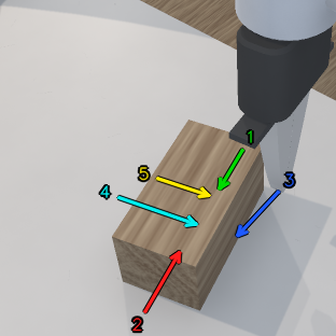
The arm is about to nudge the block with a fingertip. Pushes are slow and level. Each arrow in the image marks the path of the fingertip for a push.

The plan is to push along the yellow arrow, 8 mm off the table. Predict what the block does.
It slides, and turns clockwise by about 25° (seen from above).
